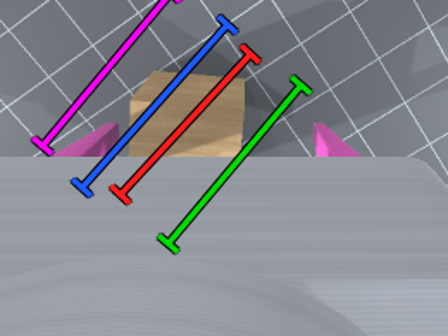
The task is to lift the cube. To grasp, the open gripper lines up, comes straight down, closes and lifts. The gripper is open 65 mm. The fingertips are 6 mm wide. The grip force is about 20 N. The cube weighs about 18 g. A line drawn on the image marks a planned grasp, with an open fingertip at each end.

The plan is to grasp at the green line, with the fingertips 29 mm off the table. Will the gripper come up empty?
Yes.
